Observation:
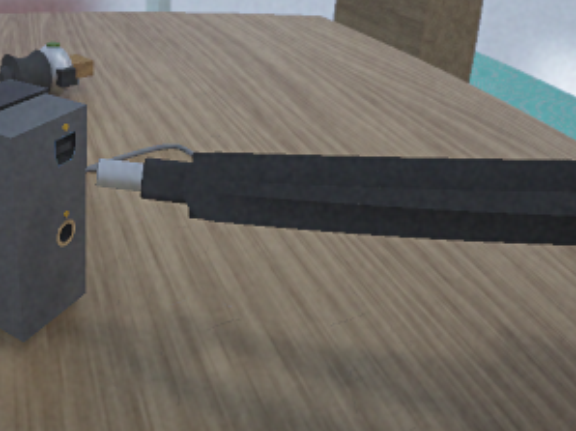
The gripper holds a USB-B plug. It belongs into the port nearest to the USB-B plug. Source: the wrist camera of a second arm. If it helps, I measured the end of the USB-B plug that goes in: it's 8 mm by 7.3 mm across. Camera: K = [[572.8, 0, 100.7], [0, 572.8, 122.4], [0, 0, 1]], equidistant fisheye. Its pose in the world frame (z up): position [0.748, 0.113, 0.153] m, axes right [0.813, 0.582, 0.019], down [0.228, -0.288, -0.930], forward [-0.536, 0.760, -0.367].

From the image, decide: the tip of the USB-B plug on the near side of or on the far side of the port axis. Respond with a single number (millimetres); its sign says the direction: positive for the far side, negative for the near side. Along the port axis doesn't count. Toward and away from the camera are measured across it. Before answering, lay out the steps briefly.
Tip at [99, 172], port at [65, 149]
Gap along the axis ≈ 13.0 mm
Pushed straight in, it lands at [61, 159]
Its miss has a component of 0.3 px to the near side
Scale that way ≈ 2.07 px/mm
Offset = 0.3 / 2.07 = 0.1 mm
Final answer: -0.1
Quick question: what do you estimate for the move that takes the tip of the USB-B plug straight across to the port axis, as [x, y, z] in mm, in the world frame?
[0.0, 1.7, 2.6]
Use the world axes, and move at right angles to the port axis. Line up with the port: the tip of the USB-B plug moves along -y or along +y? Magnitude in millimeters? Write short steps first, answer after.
Move toward the bottom of the picture ≈ -3.2 mm, along [0.00, -0.51, -0.86]
Move to the far side ≈ 0.1 mm, along [0.00, 0.86, -0.51]
y: -3.2 × -0.51 + 0.1 × 0.86 = 1.7 mm
Final answer: 1.7 mm +y
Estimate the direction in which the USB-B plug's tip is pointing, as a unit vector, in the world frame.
[-0.92, -0.40, 0.01]
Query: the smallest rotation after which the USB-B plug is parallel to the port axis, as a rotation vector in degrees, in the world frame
[0, -1, -24]
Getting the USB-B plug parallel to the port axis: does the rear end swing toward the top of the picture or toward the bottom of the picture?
down
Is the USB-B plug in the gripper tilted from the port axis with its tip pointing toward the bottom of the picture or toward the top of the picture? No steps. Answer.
down
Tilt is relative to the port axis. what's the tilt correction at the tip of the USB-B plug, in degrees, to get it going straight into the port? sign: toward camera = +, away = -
-21°
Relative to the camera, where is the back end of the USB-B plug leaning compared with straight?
Away from the camera
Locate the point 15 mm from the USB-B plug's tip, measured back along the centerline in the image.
[155, 179]
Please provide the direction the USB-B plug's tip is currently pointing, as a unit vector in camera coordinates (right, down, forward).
[-0.98, -0.11, 0.18]
